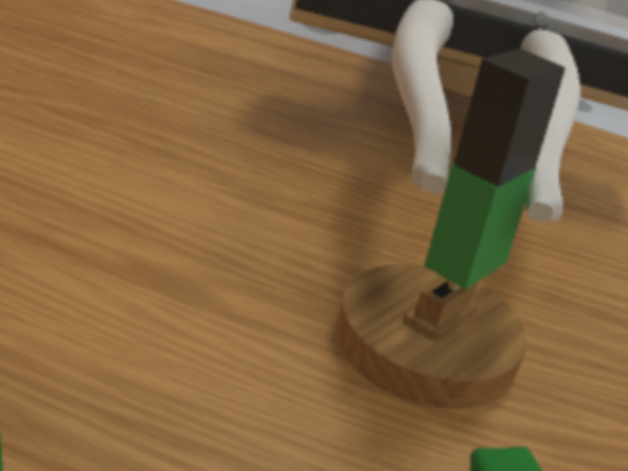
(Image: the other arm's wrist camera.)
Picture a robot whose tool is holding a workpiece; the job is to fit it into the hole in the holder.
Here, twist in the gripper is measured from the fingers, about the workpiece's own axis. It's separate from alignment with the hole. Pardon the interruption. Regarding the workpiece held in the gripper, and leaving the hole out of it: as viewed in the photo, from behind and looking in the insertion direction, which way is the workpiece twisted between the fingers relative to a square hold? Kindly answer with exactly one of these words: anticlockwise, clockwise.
clockwise

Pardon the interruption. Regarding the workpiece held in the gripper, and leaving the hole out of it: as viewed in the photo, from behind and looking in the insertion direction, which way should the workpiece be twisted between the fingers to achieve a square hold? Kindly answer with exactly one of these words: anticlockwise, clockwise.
anticlockwise

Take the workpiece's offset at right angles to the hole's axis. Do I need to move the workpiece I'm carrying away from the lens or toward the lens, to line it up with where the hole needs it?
I need to move it away from the lens.

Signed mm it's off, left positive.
-2.1 mm

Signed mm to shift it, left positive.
2.1 mm

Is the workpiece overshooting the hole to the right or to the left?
right
